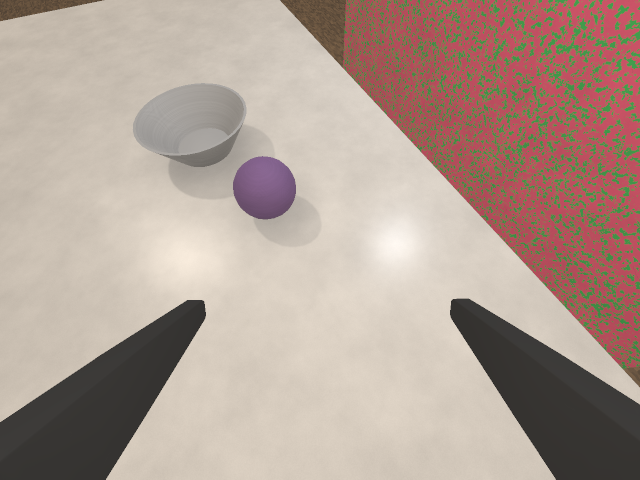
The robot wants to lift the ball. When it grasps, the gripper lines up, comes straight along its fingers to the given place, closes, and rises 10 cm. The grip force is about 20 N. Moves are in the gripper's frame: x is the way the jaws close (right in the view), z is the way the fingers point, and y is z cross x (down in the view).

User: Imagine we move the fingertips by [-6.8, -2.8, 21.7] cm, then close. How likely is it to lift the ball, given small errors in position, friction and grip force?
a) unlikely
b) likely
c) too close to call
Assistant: b
